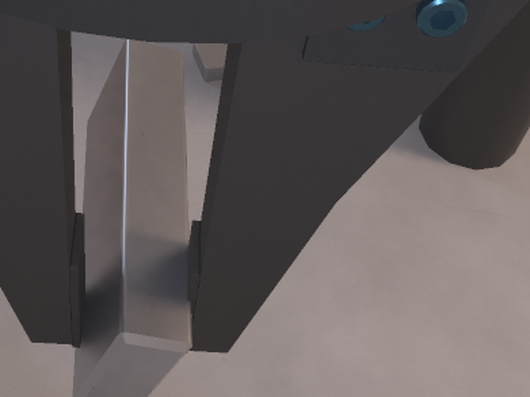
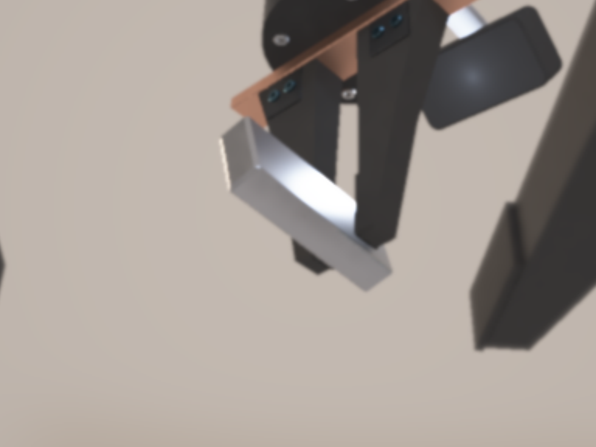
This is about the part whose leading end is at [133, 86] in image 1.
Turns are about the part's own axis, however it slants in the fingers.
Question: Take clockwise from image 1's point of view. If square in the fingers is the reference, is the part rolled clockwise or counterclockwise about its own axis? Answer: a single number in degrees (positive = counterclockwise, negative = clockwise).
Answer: -17

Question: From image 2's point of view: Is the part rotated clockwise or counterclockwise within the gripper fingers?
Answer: Counterclockwise

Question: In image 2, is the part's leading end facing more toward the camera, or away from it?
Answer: Toward

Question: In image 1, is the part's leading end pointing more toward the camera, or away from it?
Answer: Away

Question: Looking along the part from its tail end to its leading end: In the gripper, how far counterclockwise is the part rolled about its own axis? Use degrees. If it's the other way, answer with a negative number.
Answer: -17
